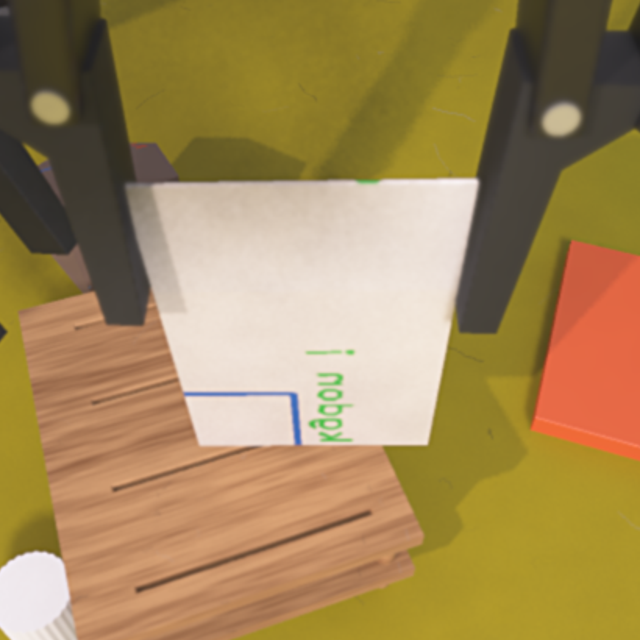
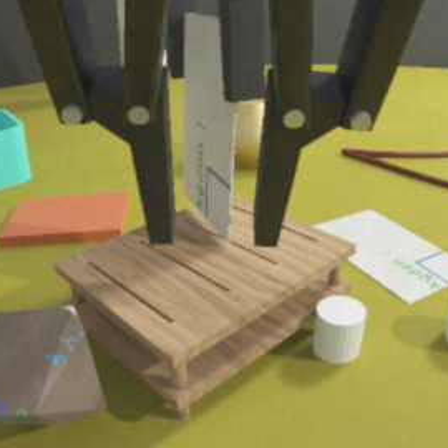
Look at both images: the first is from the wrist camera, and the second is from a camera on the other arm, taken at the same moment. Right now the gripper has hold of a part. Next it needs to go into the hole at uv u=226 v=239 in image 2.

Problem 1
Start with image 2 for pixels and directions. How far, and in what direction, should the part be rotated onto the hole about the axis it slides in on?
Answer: 20.3 degrees counterclockwise

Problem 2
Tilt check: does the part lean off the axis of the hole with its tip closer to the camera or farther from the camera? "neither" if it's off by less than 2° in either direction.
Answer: neither

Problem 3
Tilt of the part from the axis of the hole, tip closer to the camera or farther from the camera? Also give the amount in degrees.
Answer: 0.7° farther

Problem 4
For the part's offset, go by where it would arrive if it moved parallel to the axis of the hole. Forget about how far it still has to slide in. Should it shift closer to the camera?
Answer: Yes

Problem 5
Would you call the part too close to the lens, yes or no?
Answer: No

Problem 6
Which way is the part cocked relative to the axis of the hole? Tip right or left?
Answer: left

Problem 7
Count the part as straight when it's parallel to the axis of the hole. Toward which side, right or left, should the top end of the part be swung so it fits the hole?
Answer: left
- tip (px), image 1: x=313, y=443
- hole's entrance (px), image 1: x=225, y=454
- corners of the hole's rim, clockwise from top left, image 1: x=116, y=484, x=327, y=420, x=329, y=424, x=117, y=489
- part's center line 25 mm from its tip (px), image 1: x=310, y=389
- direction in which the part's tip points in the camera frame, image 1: [0.03, 0.57, 0.82]
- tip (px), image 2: x=204, y=215
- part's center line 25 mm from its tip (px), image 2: x=205, y=162
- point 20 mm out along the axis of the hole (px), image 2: x=225, y=195
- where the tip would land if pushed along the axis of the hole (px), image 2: x=204, y=220
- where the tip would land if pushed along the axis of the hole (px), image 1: x=312, y=448
